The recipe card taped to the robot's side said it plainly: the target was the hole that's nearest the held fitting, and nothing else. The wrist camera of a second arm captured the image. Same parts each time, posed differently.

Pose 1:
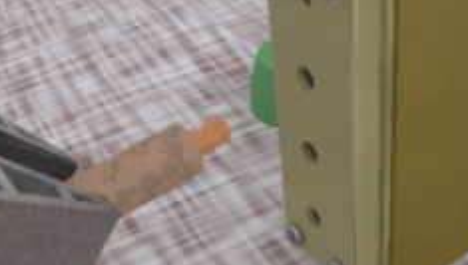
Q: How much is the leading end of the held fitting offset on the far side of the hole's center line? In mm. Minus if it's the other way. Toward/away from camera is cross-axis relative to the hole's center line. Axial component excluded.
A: 1.4
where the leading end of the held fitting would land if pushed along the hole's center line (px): (307, 89)

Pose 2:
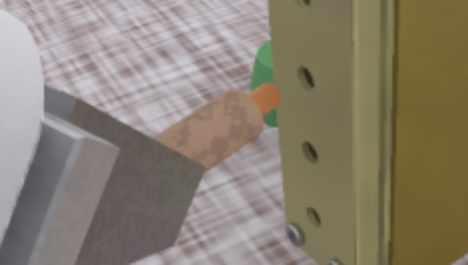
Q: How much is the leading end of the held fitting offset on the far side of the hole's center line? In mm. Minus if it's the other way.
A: 1.4
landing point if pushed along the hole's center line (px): (302, 79)

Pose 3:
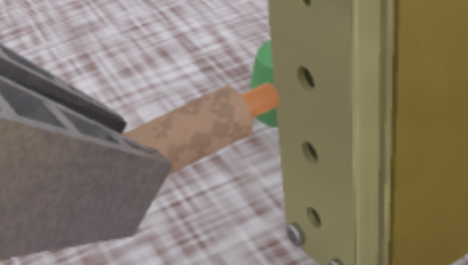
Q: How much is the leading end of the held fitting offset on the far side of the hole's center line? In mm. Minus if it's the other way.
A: 0.0
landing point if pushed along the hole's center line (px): (305, 79)

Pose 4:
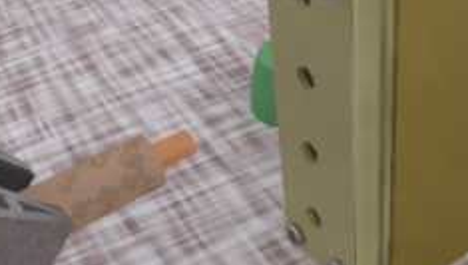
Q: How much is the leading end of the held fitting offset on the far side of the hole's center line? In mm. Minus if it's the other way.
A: -0.6
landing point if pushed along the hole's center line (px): (309, 84)

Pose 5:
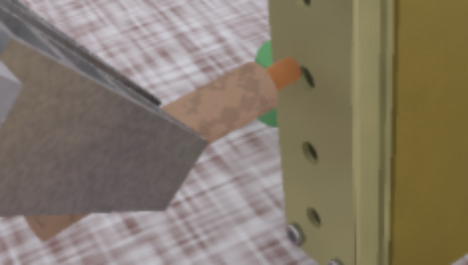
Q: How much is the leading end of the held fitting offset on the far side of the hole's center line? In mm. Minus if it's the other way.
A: 2.4
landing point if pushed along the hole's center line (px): (294, 67)
